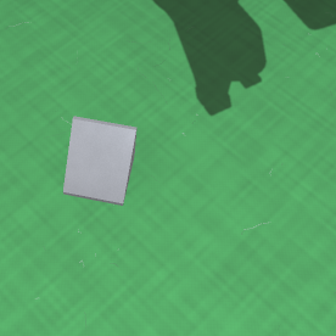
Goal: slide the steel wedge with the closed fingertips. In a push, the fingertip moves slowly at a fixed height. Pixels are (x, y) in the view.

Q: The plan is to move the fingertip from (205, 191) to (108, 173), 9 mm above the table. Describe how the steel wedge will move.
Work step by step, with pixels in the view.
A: In the view, it goes mostly left.
The center of mass is at (100, 159).
The push's line passes below the center of mass.
Pushing left, below the center of mass, turns it clockwise.
Answer: It slides, and turns clockwise by about 25° (seen from above).
